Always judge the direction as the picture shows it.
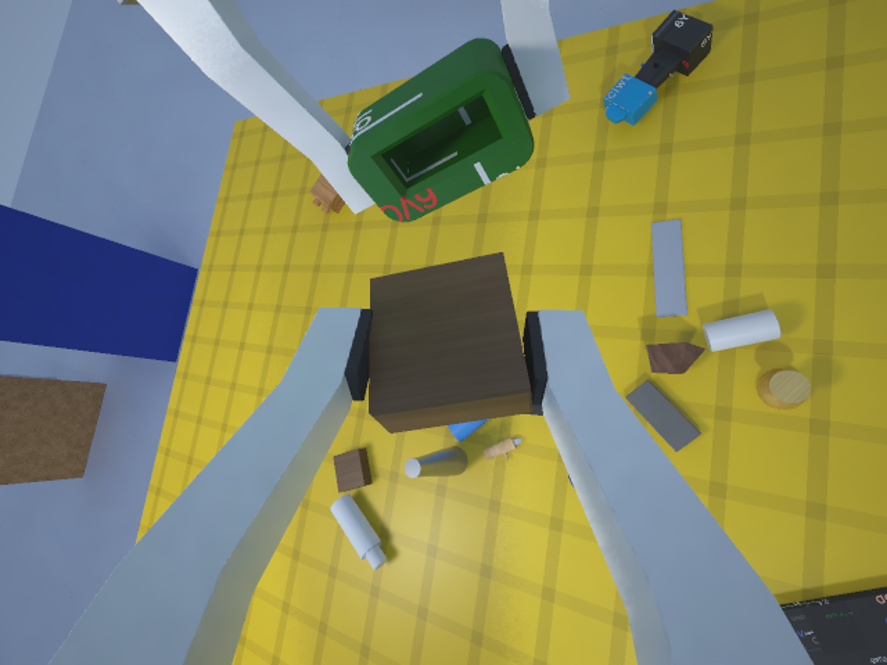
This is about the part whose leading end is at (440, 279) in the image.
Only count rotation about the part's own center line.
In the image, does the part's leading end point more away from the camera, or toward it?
Away

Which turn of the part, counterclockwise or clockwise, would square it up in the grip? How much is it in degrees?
Clockwise, 10 degrees

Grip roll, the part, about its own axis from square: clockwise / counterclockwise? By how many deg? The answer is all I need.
Counterclockwise, 10 degrees
